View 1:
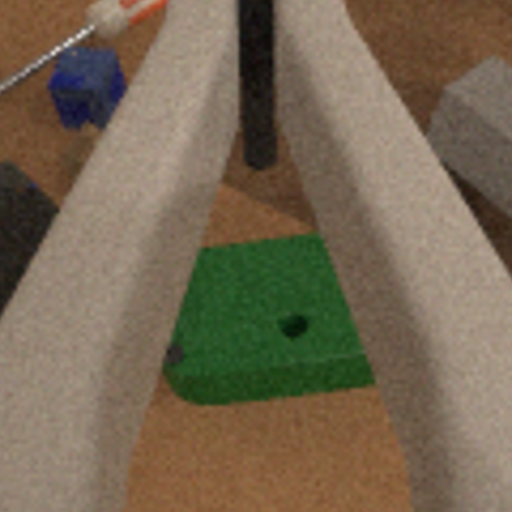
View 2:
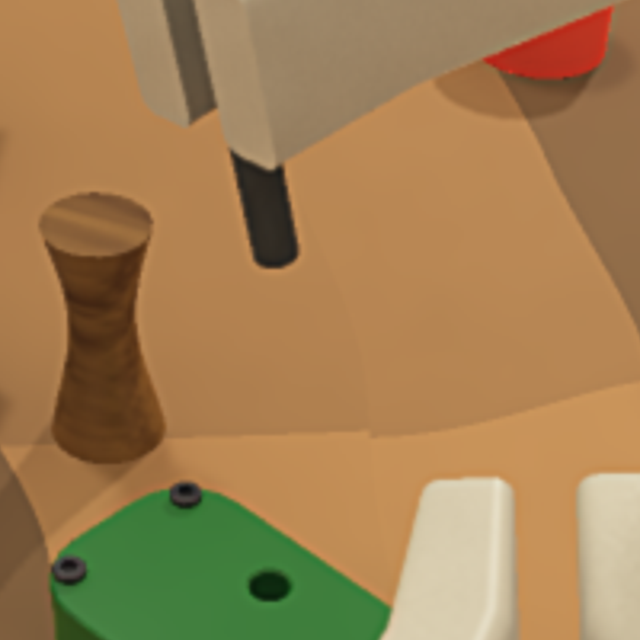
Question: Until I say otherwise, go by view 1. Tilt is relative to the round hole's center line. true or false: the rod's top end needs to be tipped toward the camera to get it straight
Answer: true

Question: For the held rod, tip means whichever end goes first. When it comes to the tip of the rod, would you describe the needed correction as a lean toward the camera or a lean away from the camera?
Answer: Away

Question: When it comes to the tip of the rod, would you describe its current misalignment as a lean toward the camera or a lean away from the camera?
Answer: Toward

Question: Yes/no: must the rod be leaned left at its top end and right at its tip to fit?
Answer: yes

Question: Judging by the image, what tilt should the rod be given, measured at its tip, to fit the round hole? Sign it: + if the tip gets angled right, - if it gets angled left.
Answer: 7°
